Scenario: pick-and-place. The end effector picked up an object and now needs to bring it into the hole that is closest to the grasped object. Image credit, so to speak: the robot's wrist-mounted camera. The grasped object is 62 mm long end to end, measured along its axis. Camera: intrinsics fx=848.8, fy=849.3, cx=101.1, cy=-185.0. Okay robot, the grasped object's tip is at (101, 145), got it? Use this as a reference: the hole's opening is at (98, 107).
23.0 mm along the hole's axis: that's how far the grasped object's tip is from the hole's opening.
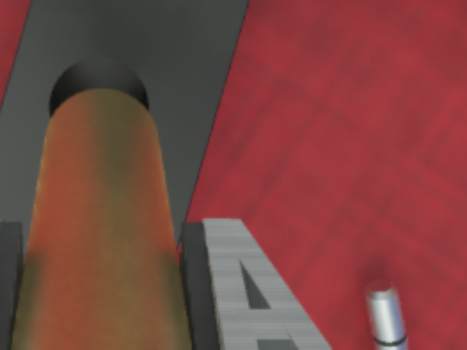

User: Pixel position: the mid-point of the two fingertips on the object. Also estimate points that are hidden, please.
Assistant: (101, 256)

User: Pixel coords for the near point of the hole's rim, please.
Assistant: (99, 57)

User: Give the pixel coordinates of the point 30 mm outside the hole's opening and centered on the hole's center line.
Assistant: (98, 178)

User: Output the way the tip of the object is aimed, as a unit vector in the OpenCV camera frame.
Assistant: [0.00, -0.04, 1.00]

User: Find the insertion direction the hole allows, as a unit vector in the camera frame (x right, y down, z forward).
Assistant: [0.00, 0.00, 1.00]

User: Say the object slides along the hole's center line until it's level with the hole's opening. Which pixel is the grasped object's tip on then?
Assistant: (101, 95)

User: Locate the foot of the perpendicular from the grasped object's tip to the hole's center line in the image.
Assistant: (98, 159)

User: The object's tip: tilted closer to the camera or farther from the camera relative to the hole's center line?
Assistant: closer

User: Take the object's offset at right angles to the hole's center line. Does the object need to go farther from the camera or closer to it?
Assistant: Farther from the camera, by 2 mm.
